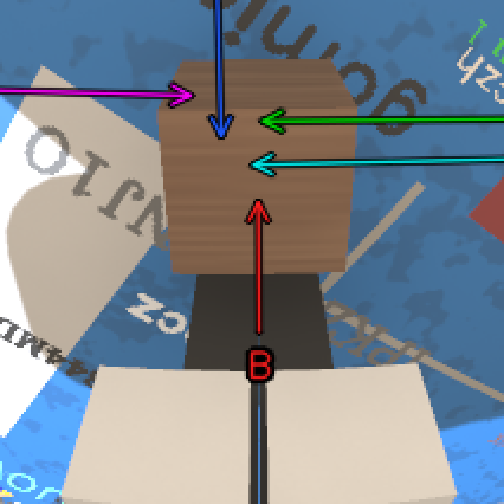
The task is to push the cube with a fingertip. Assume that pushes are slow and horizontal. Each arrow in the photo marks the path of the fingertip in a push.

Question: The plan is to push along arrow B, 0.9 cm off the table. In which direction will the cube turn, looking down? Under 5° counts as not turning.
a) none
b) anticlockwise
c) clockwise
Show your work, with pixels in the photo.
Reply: The push goes from (259, 332) to (258, 202).
In the photo, it goes mostly up.
The center of mass is at (257, 158). Projected to the push's height, it's at (257, 149).
The push's line passes through the center of mass.
Pushing up, through the center of mass, slides it with almost no turn.
Answer: a
